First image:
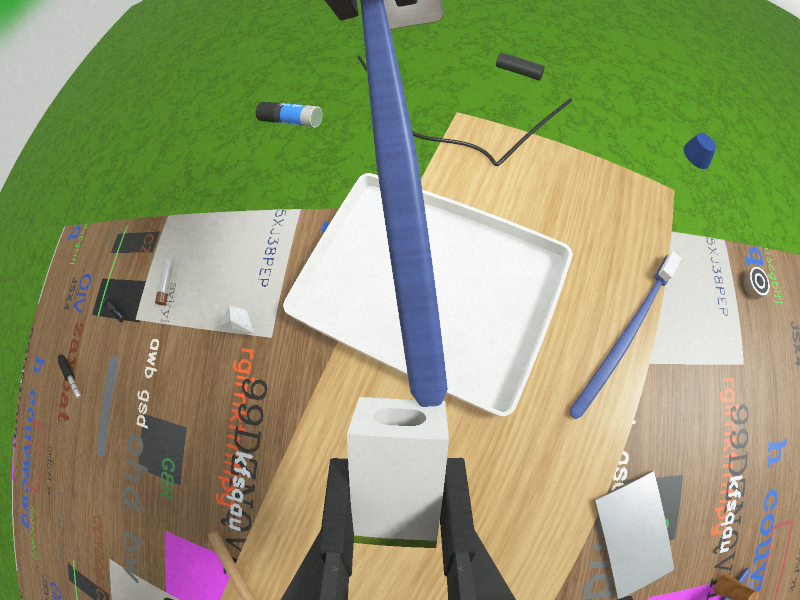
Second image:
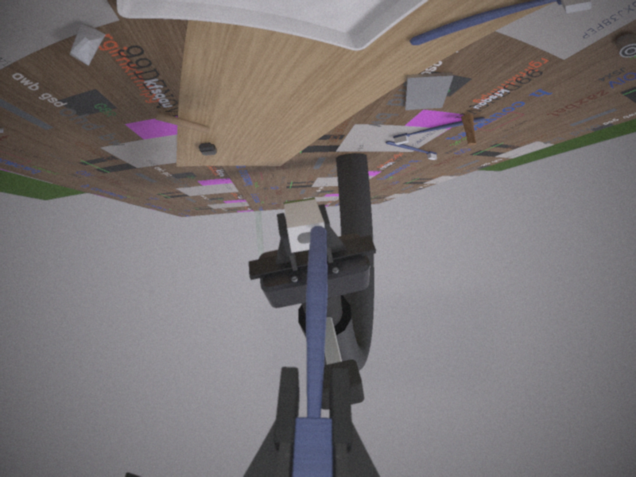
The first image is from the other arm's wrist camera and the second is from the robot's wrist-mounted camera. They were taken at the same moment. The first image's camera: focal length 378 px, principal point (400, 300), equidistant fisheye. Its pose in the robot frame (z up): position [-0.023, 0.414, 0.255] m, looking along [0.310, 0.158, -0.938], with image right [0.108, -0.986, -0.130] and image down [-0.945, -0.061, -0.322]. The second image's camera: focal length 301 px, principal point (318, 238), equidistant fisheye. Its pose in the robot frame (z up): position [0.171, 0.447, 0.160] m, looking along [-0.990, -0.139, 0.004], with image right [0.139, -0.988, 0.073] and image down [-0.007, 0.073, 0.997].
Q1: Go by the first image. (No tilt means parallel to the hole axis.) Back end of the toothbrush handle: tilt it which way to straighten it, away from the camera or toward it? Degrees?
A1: Toward the camera, 2°
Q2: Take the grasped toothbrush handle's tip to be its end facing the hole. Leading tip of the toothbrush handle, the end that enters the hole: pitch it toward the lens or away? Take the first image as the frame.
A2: Away
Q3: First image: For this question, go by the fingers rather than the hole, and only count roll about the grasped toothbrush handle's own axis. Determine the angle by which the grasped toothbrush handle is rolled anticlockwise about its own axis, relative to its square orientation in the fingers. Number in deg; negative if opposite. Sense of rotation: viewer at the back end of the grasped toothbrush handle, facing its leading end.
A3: 0
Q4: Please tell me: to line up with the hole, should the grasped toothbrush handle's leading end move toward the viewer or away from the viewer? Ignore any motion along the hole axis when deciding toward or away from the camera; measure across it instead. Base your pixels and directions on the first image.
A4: Toward
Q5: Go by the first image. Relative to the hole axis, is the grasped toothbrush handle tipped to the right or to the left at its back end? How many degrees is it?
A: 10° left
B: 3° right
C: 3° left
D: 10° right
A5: A
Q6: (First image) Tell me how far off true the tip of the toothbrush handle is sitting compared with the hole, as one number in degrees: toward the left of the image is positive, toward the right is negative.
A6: -10°
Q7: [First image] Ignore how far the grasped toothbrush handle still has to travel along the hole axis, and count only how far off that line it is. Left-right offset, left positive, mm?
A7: -8 mm
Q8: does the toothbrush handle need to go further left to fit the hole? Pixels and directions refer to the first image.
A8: yes
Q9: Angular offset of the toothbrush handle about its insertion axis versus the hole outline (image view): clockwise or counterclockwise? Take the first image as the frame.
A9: clockwise
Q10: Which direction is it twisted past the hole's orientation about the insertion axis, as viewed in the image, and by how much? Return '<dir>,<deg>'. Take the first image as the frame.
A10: clockwise,7
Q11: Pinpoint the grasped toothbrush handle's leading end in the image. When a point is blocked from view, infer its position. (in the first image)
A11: (430, 403)
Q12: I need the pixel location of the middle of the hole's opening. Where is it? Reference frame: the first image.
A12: (400, 416)
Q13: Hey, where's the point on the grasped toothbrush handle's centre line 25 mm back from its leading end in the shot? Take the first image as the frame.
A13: (418, 313)
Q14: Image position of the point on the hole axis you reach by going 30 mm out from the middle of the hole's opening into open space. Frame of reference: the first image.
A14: (403, 300)
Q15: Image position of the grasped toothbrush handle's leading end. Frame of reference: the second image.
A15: (318, 227)
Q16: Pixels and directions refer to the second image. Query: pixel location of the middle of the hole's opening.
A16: (307, 237)
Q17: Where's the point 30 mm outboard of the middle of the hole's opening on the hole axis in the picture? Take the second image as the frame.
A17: (314, 265)
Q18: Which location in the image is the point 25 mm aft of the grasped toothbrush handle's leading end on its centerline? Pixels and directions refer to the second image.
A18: (317, 249)
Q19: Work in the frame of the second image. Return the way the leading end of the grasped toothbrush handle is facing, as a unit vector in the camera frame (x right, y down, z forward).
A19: [0.01, -0.52, 0.86]
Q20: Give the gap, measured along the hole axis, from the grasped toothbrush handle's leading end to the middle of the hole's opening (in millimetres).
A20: 1
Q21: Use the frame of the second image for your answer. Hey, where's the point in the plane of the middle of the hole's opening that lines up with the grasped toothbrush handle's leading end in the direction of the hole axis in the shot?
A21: (318, 227)
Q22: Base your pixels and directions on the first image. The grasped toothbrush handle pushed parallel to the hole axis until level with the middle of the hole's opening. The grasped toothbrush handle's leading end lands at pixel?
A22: (430, 405)
